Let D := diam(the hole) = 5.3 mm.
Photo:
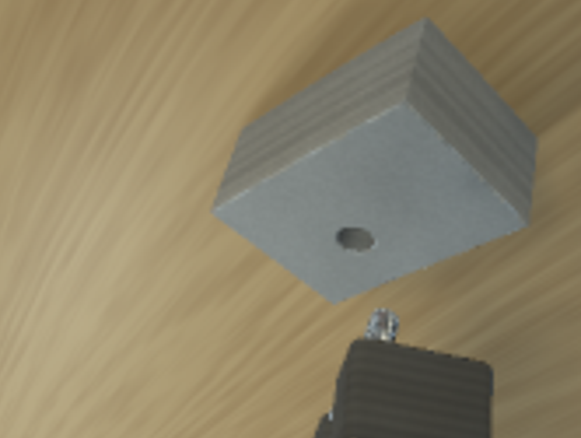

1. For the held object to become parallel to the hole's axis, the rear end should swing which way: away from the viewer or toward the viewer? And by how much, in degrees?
Can't tell exactly from this view: somewhere between 9 deg toward and 27 deg away. I'd look again from closer, or from another side.
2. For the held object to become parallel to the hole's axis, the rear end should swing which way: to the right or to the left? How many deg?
Can't tell exactly from this view: probably between 11 deg left and 17 deg right. A closer look or another angle would help.
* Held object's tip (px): (384, 319)
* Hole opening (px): (355, 240)
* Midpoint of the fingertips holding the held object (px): (393, 408)
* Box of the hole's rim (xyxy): [336, 228, 374, 252]
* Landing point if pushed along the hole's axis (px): (398, 251)
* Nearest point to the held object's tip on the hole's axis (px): (339, 308)
